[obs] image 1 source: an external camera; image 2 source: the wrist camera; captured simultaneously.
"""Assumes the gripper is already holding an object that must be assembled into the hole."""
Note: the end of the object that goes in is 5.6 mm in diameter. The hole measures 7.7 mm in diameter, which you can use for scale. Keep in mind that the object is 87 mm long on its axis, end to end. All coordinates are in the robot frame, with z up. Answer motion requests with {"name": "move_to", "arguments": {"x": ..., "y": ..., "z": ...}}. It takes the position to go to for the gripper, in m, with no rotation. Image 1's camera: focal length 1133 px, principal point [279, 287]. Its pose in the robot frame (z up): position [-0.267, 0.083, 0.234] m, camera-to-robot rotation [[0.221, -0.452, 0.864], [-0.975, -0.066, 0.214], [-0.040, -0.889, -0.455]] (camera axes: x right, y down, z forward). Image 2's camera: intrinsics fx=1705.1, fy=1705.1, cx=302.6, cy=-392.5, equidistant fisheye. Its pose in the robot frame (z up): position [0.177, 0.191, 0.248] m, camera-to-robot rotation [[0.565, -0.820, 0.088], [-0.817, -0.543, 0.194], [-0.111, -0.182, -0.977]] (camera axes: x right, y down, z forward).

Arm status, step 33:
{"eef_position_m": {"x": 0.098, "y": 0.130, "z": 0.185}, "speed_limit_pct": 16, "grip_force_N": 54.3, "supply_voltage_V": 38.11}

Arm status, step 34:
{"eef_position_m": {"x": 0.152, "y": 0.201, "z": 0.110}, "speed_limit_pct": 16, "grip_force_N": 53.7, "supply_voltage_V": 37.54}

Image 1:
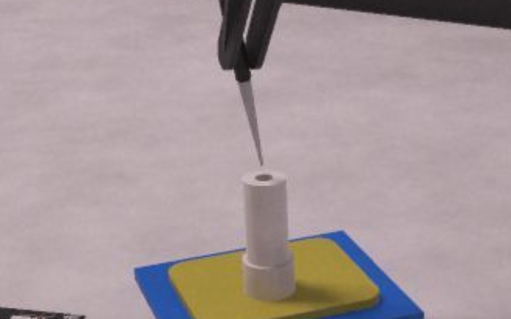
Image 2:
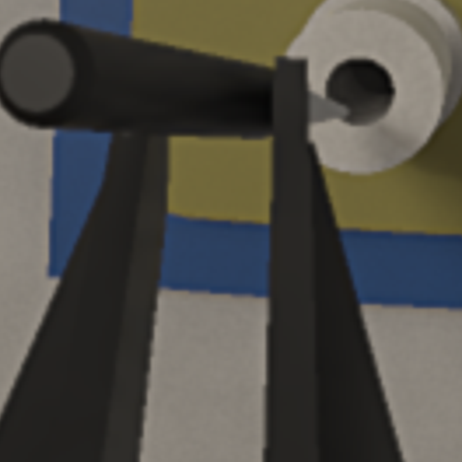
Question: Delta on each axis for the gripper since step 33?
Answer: {"x": 0.054, "y": 0.071, "z": -0.075}
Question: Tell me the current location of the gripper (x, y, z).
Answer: {"x": 0.152, "y": 0.201, "z": 0.110}
